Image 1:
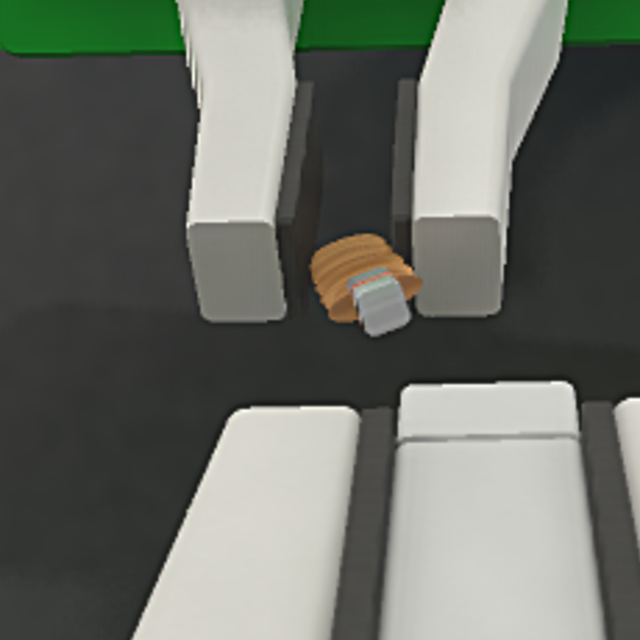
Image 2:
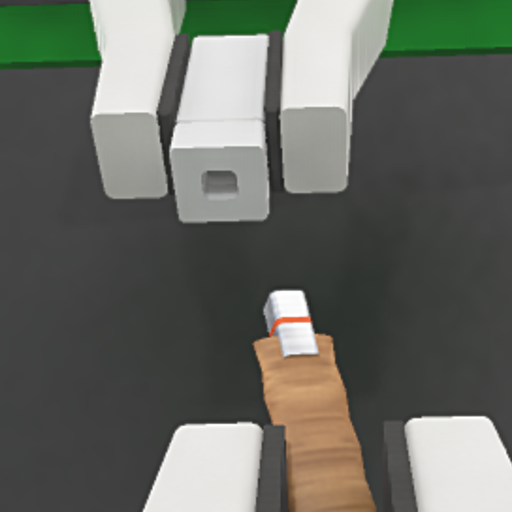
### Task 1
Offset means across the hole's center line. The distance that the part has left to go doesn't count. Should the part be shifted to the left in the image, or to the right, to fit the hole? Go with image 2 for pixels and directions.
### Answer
It should be shifted to the left.

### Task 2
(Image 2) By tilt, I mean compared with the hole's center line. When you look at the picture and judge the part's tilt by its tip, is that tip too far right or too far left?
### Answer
The tip is too far left.

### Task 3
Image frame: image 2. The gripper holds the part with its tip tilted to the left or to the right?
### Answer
The tip is tilted to the left.

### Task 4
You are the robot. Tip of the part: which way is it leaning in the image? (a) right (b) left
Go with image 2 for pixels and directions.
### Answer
b

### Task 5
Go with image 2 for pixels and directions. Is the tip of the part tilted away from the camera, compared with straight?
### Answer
No

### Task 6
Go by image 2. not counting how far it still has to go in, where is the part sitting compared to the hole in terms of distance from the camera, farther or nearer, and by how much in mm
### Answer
nearer, 1.2 mm

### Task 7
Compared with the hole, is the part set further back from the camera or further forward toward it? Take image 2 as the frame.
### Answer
Further forward

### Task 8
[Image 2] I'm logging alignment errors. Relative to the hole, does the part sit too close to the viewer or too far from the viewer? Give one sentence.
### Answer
It sits too close to the viewer.

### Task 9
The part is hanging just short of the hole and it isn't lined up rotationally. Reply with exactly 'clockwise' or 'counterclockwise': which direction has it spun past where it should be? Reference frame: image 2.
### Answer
clockwise

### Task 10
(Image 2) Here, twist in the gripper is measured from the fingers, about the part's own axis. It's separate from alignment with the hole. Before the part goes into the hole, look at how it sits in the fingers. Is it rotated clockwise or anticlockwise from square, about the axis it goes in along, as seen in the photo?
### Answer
It's rotated clockwise from square.
